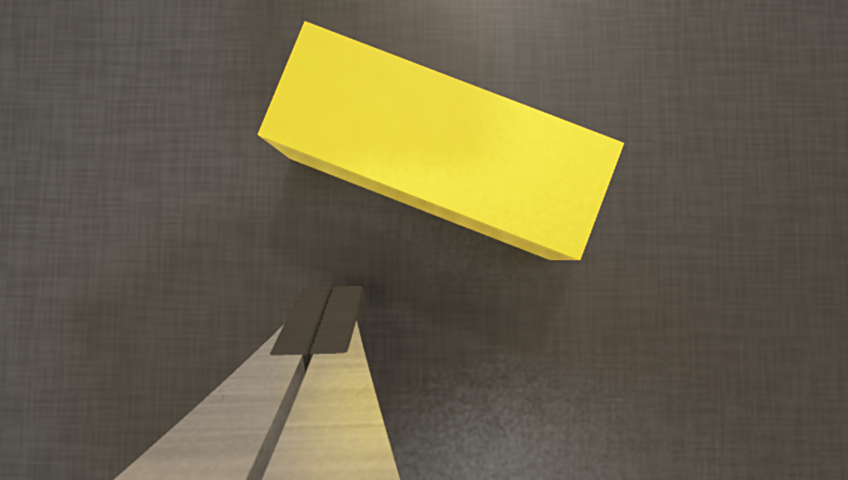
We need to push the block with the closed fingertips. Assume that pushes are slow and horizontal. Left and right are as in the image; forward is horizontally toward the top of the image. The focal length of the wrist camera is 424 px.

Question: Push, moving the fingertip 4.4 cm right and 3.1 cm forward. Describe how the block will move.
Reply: It slides, and turns counterclockwise by about 25° (seen from above).

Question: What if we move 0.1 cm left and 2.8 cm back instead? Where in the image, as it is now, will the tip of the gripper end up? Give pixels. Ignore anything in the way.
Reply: (326, 408)

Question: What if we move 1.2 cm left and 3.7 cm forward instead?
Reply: (291, 156)

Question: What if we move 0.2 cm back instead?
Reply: (333, 304)

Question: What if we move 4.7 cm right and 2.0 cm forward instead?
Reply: (514, 222)
